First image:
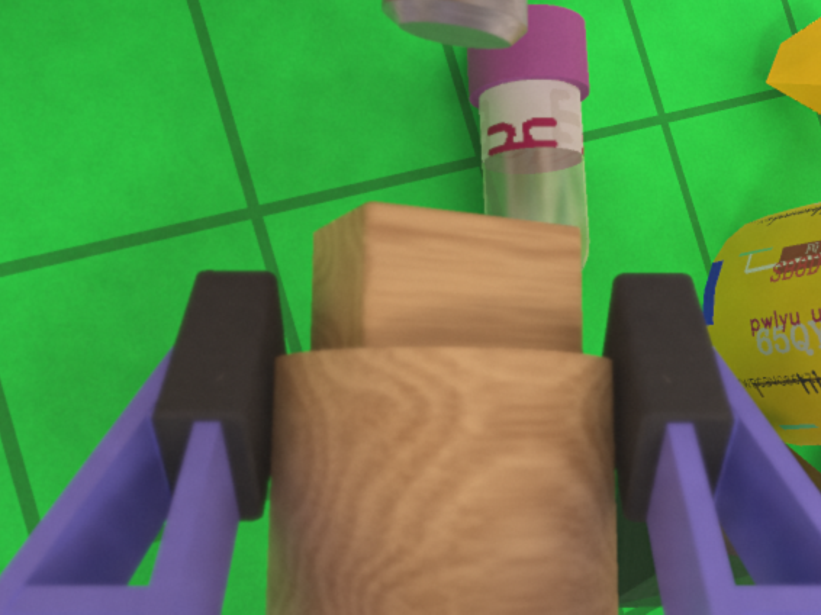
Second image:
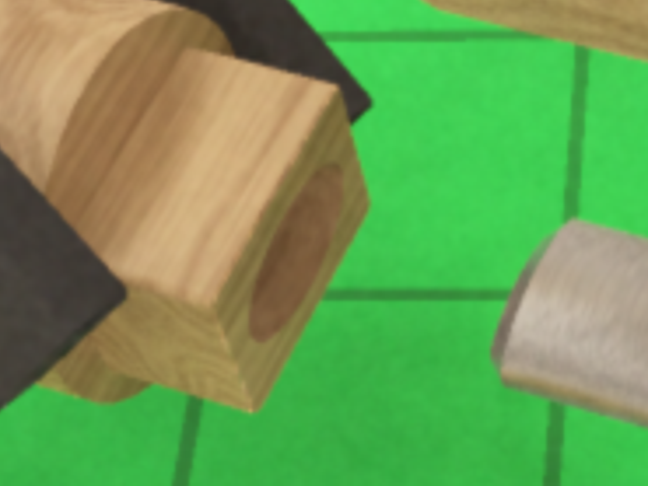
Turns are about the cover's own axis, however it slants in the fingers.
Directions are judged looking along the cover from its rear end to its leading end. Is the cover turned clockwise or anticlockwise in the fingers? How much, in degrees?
26° clockwise

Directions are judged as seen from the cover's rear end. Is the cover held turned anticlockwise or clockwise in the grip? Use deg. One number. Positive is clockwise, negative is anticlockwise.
26

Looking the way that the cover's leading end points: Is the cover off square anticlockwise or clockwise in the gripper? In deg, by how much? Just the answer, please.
26° clockwise

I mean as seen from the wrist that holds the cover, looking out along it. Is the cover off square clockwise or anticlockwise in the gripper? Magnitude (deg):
26° clockwise
